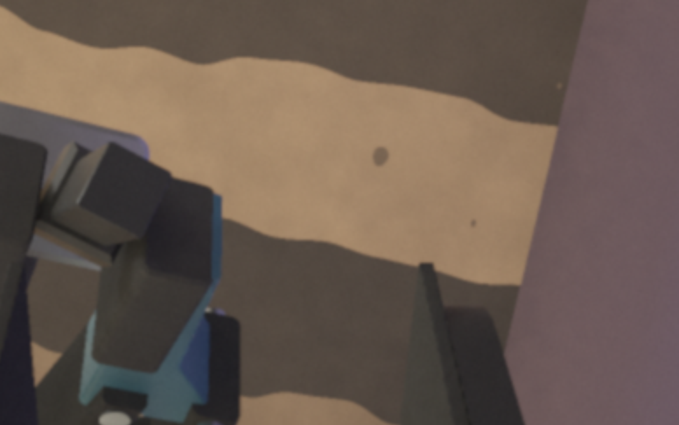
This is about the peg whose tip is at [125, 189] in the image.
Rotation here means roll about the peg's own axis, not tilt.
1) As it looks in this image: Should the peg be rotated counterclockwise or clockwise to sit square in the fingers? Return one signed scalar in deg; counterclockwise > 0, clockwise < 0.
13
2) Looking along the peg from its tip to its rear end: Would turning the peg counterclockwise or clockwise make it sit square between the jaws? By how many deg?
counterclockwise, 13°
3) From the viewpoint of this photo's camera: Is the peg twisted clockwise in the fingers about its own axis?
yes
